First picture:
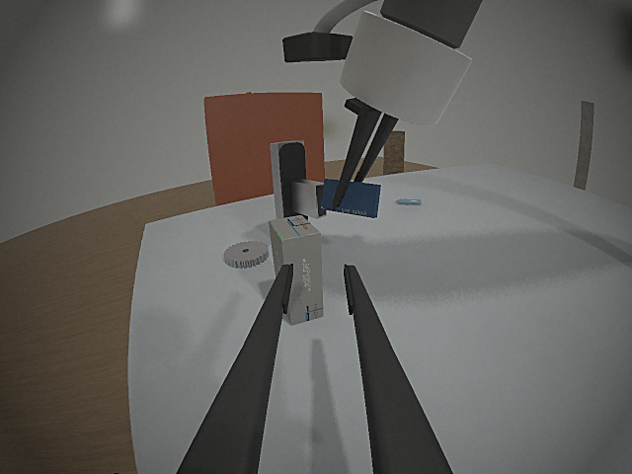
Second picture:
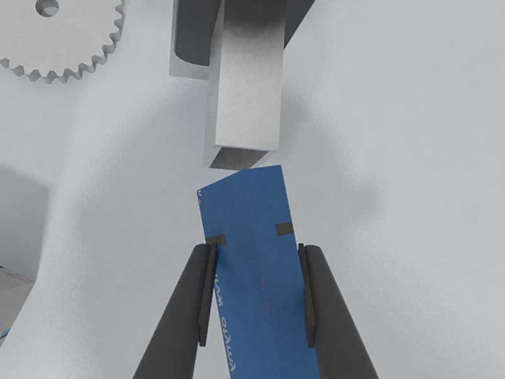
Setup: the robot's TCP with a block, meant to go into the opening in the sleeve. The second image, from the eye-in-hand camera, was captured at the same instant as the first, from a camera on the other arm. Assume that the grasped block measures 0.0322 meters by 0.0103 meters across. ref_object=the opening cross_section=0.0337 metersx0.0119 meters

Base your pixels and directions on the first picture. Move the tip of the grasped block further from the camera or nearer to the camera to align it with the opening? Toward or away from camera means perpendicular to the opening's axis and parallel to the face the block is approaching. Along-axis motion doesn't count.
Further
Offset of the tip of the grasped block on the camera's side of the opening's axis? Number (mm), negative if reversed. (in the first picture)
4.8
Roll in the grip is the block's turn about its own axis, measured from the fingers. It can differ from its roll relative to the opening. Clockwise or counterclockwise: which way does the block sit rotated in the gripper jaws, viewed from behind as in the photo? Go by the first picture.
Clockwise
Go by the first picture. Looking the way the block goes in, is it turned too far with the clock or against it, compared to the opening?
With it
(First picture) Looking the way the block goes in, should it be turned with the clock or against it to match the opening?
Against it
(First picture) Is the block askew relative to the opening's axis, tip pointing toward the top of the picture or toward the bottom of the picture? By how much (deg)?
5° down
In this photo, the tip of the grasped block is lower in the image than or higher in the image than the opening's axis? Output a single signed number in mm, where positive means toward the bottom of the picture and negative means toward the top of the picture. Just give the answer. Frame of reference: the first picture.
-8.4
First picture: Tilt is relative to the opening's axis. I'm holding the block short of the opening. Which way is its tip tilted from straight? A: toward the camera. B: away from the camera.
A
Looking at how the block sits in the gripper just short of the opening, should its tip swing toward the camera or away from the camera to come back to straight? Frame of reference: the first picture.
Its tip should swing 13° away from the camera.
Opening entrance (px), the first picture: (321, 201)
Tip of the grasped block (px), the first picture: (324, 194)
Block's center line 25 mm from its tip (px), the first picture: (346, 196)
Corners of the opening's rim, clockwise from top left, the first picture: (317, 187), (325, 185), (325, 214), (318, 217)
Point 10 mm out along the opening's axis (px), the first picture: (328, 202)
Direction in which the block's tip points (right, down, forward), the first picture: [-0.85, -0.19, 0.49]
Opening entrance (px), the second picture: (235, 160)
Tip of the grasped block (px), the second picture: (234, 178)
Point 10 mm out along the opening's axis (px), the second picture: (233, 196)
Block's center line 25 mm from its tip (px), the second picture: (252, 274)
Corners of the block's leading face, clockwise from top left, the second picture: (196, 190), (241, 169), (281, 164), (229, 185)
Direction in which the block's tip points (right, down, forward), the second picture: [-0.19, -0.98, 0.08]
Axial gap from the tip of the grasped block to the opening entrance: 6.5 mm
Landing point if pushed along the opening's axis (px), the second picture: (236, 153)
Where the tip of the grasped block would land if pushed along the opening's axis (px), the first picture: (320, 193)
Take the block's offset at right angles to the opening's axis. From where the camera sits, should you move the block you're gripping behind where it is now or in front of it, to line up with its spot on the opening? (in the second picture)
Behind
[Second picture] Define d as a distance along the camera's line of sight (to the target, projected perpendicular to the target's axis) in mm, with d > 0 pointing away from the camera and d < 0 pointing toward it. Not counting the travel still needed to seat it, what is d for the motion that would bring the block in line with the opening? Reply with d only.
9.6
